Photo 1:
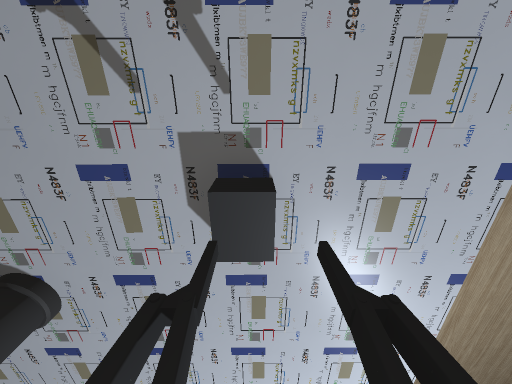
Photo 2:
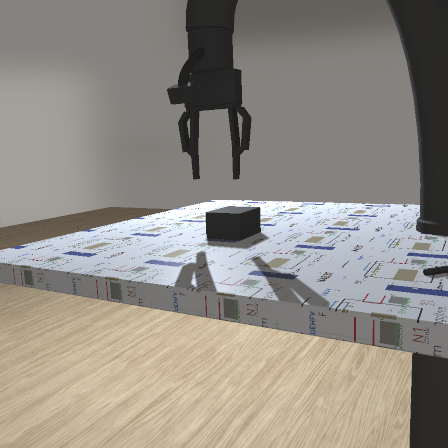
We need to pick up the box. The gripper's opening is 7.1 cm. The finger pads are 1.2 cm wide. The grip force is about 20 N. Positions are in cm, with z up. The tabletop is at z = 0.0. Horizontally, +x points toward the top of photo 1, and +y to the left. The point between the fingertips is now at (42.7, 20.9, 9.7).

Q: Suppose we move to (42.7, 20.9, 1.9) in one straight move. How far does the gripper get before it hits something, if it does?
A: About 5.4 cm

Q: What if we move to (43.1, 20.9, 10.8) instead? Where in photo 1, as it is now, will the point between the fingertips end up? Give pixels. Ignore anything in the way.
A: (269, 252)

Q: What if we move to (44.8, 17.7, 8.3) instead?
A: (311, 212)

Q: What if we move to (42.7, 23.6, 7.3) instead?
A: (233, 229)

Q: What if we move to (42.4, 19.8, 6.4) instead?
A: (278, 226)

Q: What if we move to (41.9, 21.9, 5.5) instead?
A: (254, 226)

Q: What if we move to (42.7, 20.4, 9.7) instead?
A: (275, 248)

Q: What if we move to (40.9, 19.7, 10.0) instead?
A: (284, 271)

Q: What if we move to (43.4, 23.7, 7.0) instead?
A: (232, 220)
